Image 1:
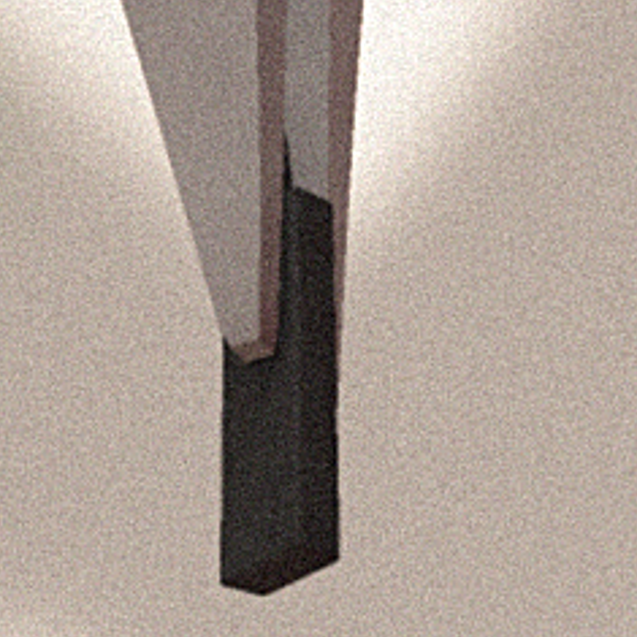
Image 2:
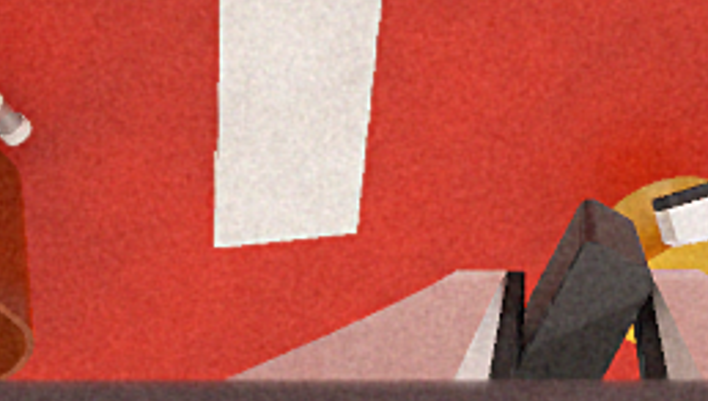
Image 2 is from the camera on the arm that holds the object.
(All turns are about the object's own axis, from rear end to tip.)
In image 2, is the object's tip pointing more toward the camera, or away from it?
Away
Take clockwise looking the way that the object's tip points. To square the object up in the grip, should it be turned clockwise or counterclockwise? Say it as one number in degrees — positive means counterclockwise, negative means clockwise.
29
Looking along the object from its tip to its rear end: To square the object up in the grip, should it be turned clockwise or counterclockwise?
Clockwise
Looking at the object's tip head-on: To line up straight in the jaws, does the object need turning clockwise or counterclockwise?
Clockwise
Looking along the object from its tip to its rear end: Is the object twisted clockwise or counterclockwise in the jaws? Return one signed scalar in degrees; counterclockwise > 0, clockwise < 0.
29
